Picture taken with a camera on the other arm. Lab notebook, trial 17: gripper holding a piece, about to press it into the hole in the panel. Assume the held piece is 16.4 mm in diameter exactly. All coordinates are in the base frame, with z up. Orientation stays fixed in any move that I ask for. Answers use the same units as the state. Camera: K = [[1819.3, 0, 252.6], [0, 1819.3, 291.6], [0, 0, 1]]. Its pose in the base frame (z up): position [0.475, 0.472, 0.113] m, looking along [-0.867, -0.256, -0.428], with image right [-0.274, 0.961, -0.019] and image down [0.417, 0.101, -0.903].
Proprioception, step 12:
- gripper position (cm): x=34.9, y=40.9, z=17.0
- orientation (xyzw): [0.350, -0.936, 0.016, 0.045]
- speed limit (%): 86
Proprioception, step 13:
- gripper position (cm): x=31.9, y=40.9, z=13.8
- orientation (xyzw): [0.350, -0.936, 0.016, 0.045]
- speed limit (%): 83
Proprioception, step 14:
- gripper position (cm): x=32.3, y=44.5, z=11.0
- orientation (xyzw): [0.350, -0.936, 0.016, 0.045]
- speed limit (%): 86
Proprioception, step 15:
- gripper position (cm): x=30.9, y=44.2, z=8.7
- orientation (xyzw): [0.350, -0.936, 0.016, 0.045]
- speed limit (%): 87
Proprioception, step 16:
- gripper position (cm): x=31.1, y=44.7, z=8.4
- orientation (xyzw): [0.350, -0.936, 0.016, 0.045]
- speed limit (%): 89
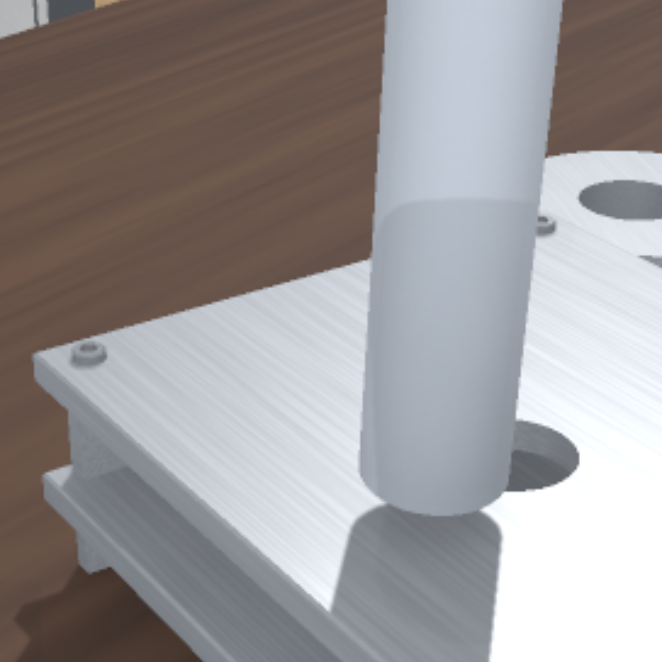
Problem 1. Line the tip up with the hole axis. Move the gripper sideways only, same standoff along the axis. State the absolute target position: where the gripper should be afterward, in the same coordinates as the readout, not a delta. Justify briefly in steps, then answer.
Now at x=31.1, y=44.7, z=8.4
Move by x=-1.4, y=0.6, z=0.0
x: 31.1 - 1.4 = 29.7
y: 44.7 + 0.6 = 45.3
z: 8.4 + 0.0 = 8.4
=> x=29.7, y=45.3, z=8.4
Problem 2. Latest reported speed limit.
89%
